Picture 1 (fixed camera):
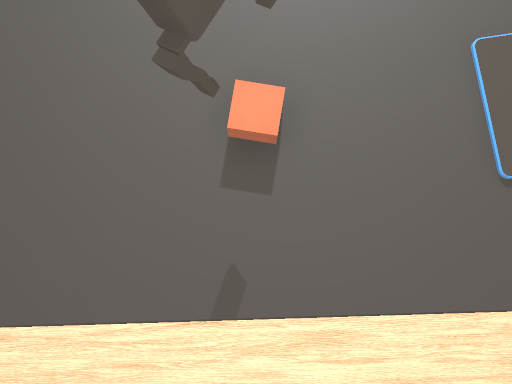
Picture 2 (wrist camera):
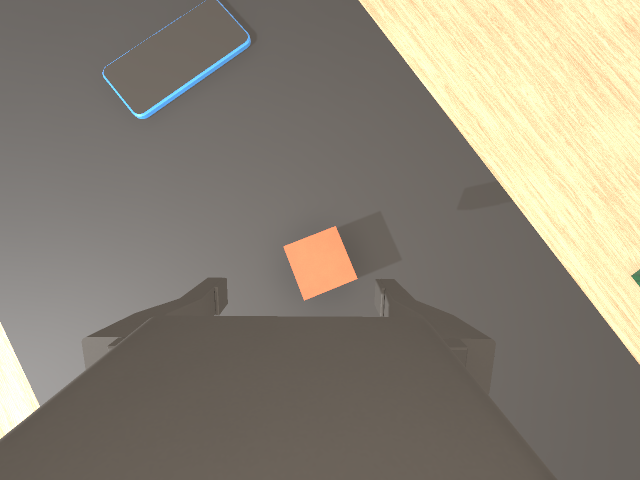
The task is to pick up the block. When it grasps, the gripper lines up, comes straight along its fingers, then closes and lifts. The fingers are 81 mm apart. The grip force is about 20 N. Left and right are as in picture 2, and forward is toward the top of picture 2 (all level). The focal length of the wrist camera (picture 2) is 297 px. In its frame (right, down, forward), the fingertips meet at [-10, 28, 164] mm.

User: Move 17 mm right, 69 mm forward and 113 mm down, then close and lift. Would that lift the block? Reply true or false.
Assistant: false

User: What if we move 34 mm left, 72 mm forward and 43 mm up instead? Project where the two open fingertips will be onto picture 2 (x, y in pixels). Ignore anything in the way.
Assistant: [131, 125] and [314, 128]

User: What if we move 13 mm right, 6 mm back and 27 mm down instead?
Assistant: [259, 300] and [386, 301]
